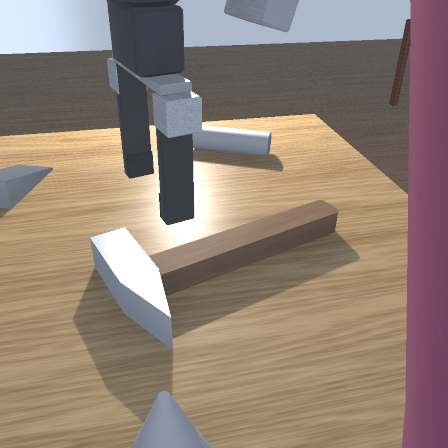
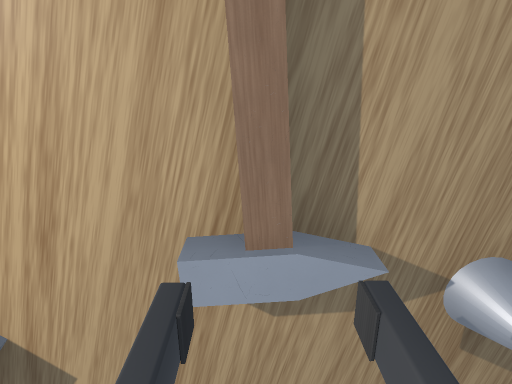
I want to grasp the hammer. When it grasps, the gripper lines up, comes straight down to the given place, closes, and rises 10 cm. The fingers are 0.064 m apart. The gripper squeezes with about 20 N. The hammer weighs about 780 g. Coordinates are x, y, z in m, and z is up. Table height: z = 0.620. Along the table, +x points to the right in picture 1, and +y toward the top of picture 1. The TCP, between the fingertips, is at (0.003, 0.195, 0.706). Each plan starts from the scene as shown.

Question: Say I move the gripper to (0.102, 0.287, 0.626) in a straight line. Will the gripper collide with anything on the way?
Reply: Yes.

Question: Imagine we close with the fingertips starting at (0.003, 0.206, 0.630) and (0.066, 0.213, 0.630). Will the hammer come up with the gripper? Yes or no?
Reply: No
